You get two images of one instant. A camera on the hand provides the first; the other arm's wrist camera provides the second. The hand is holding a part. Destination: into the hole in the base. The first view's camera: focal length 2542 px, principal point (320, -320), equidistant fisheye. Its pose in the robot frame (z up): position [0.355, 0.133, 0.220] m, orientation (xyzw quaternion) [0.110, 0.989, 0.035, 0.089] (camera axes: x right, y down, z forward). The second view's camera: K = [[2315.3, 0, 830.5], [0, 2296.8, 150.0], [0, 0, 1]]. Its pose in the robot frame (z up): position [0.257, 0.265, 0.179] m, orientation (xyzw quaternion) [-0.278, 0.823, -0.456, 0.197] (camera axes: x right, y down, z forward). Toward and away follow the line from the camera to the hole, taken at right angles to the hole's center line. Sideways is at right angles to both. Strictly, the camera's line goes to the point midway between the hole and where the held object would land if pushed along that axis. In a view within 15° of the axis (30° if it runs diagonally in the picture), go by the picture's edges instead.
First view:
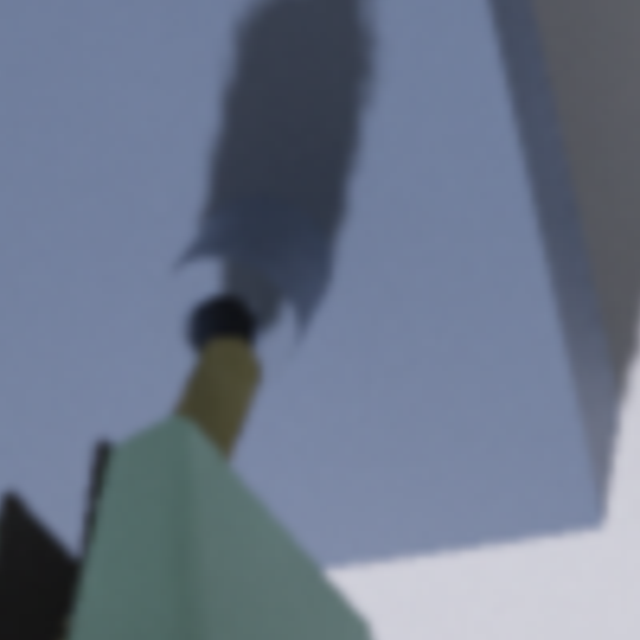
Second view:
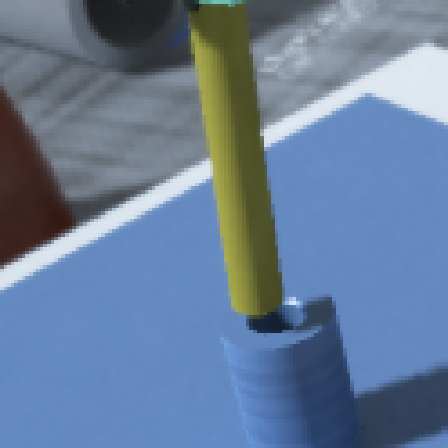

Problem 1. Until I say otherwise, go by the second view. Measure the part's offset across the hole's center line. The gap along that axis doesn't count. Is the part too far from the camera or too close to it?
Too close to the camera, by 1 mm.
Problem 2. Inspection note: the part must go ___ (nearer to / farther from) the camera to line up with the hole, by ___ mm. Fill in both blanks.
Farther from, 1 mm
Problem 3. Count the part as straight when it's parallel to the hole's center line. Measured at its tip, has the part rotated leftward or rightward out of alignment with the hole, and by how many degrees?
Leftward, 4°
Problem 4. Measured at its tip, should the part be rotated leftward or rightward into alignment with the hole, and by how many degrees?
Rightward, 4°
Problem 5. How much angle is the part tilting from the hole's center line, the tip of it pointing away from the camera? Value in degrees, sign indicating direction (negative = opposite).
+3
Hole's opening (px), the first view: (222, 329)
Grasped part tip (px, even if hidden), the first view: (229, 368)
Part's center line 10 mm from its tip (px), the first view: (207, 420)
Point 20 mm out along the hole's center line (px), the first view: (146, 450)
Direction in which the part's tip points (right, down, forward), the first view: [0.09, -0.04, 1.00]
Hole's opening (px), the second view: (277, 316)
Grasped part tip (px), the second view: (258, 305)
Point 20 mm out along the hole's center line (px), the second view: (228, 106)
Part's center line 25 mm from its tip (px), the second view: (220, 37)
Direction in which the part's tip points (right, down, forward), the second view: [-0.02, 0.85, 0.53]
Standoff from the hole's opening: 2 mm
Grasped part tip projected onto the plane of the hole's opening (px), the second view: (264, 329)
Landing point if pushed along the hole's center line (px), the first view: (237, 355)
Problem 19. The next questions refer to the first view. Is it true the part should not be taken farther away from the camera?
Yes
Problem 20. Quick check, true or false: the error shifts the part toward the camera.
False
